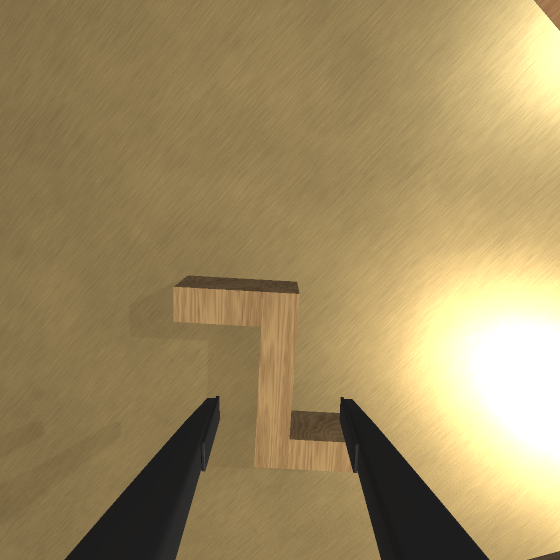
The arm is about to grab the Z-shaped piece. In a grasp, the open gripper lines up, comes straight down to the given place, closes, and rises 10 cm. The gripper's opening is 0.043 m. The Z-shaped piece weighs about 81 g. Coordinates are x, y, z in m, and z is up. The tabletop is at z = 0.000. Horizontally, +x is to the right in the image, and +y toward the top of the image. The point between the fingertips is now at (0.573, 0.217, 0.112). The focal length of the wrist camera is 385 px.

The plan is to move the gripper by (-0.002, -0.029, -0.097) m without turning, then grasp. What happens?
It's held firmly, and lifts cleanly.

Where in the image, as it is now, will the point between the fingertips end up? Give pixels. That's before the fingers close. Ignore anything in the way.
(277, 367)

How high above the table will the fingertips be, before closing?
0.015 m

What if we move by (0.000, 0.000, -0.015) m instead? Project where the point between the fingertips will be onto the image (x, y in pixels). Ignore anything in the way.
(279, 388)

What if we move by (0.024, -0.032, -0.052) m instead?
(327, 412)
